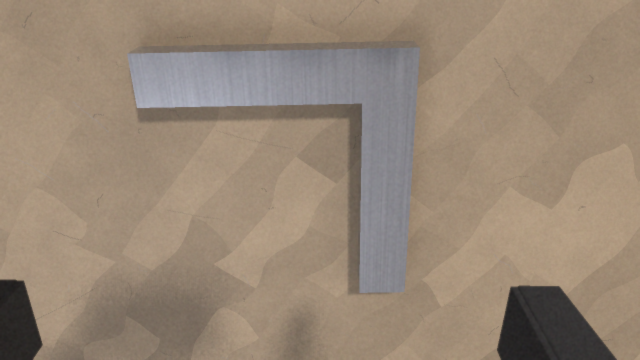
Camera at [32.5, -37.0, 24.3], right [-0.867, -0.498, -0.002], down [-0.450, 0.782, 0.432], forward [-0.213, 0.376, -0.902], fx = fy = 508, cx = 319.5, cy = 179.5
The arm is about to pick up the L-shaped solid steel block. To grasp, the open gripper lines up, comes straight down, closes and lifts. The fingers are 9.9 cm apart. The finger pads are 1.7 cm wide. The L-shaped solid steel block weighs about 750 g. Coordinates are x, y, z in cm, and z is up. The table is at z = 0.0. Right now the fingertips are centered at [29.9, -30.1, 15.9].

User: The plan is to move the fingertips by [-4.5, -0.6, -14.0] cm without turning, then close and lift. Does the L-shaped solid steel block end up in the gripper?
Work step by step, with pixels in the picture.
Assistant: Open fingertips: [281, 144] and [491, 146]
Their height above the table: 1.9 cm
Way in: clear.
Between the pads: nothing. They close 0.3 cm short of it.
Answer: No.
